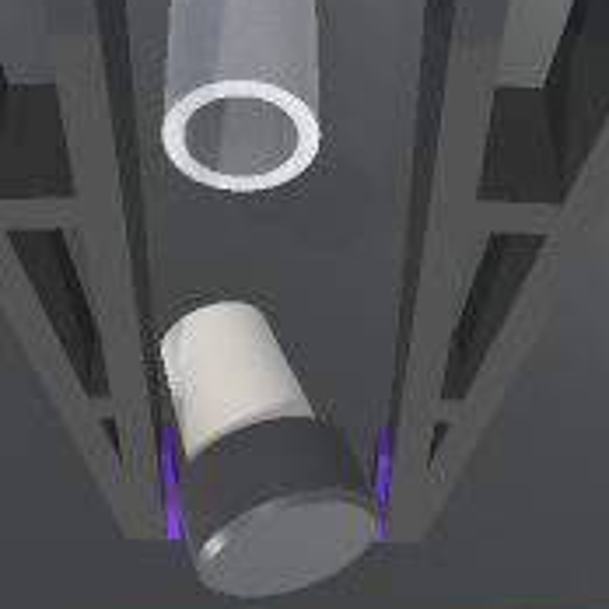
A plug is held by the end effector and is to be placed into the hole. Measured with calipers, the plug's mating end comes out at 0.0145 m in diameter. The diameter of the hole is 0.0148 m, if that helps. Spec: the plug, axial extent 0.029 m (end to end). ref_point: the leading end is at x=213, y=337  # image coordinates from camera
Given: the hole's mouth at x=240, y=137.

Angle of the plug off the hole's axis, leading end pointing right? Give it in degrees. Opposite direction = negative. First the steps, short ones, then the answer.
Leading end at x=213, y=337
20 mm back along its center line: x=267, y=481
If it were straight, that would be at x=208, y=484
The difference has a component of 58.4 px right
At about 9.42 px/mm, that's 58.4 / 9.42 = 6.2 mm
Its rear end leans asin(6.2 / 20) = 18° that way, so its leading end points left
Final answer: -18
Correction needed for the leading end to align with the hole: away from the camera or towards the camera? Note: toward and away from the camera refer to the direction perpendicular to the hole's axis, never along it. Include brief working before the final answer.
Leading end at x=213, y=337, hole at x=240, y=137
Gap along the axis ≈ 35.4 mm
Pushed straight in, it lands at x=220, y=123
Its miss has a component of 13.1 px towards the camera
Scale that way ≈ 5.56 px/mm
Offset = 13.1 / 5.56 = 2.4 mm
Final answer: Away
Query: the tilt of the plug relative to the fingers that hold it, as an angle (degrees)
93°
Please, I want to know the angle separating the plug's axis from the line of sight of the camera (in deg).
55°
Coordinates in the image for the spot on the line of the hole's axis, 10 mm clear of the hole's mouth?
x=239, y=192
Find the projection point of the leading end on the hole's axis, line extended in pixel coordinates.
x=236, y=350
